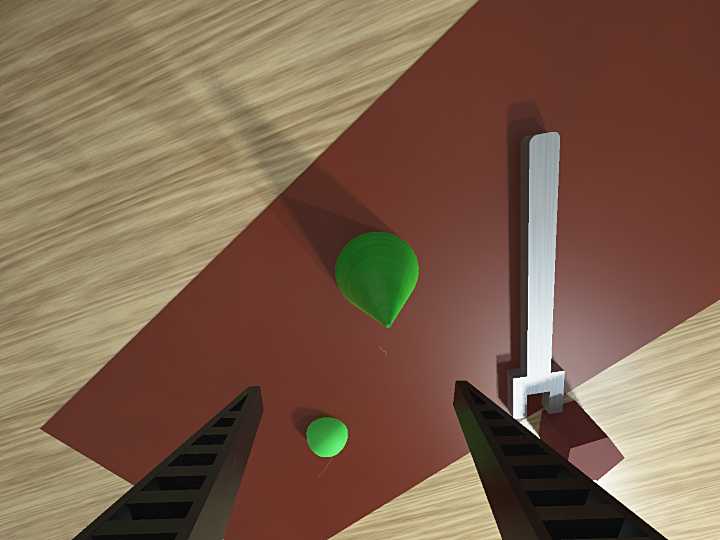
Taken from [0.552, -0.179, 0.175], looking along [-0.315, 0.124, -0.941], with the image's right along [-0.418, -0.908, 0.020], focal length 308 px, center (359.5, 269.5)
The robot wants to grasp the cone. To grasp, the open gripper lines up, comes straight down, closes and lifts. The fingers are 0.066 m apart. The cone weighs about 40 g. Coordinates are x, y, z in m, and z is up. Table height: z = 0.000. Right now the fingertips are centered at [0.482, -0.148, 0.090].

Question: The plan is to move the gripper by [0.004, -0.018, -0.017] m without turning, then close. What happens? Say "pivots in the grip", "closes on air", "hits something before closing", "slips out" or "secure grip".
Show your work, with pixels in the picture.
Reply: Open fingertips: [309, 341] and [481, 337]
Their height above the table: 0.073 m
Way in: clear.
Between the pads: nothing. They close 0.009 m short of it.
Answer: closes on air
